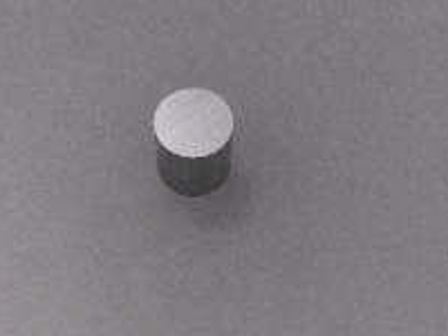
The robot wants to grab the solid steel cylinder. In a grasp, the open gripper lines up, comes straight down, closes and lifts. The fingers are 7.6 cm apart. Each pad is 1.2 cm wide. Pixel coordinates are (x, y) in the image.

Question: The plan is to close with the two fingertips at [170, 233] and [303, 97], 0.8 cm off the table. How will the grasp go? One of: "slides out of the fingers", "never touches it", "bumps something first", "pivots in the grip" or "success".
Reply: slides out of the fingers
